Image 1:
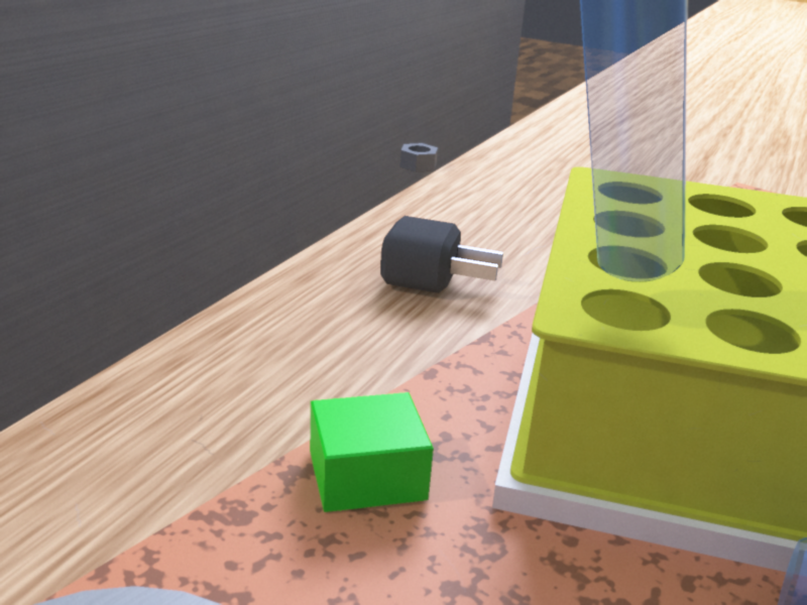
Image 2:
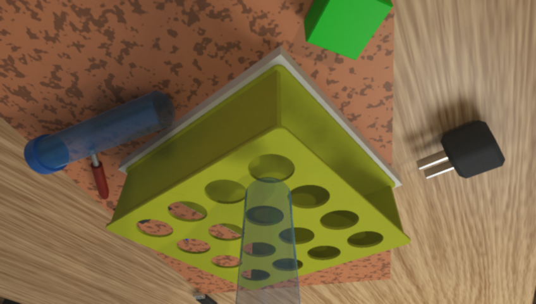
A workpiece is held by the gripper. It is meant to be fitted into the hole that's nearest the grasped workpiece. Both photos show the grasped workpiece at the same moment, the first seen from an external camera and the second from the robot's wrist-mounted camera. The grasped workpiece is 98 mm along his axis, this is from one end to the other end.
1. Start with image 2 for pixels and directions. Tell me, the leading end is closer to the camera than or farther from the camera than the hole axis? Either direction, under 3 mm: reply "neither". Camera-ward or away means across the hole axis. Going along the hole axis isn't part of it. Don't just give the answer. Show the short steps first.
Image 2: leading end at x=267, y=194, hole at x=271, y=169
Image 1: leading end at x=640, y=259, hole at x=625, y=309
Let g be the gap along the axis, d the offset away from image 2's camera, and s the offset to the right in image 2
s ≈ -1.4 mm
In image 2 it looks 11.4 mm out along the axis: 0.79 g + 0.62 d = 11.4
In image 1 it looks 1.1 mm across the axis (right is positive): 0.59 d - 0.81 s = 1.1
Solving: g = 14.5 mm, d = -0.1 mm
=> neither
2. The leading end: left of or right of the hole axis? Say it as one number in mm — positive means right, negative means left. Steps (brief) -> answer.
Leading end at x=267, y=194, hole at x=271, y=169
Gap along the axis ≈ 14.6 mm
Pushed straight in, it lands at x=268, y=169
Its miss has a component of 2.9 px left
Scale that way ≈ 2.09 px/mm
Offset = 2.9 / 2.09 = 1.4 mm
=> -1.4
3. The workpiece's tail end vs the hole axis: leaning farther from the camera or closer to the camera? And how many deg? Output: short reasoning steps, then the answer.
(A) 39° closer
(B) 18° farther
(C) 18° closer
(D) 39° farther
If it were straight, the workpiece would be seen about 56° from end-on
It's seen about 38° from end-on
Its tail end leans 56 - 38 = 18° closer to the camera, so its leading end points farther from the camera
=> C
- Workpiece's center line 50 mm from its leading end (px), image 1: x=634, y=65
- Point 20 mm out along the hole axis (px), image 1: x=640, y=236
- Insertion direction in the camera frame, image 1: [-0.06, 0.88, 0.46]
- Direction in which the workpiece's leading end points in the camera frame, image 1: [0.19, 0.78, 0.59]
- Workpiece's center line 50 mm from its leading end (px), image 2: x=267, y=289
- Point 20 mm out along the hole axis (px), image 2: x=270, y=205
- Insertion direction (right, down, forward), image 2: [0.01, -0.75, 0.66]
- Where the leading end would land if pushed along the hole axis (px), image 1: x=629, y=311
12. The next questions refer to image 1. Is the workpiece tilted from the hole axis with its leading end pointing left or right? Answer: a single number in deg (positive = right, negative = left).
11
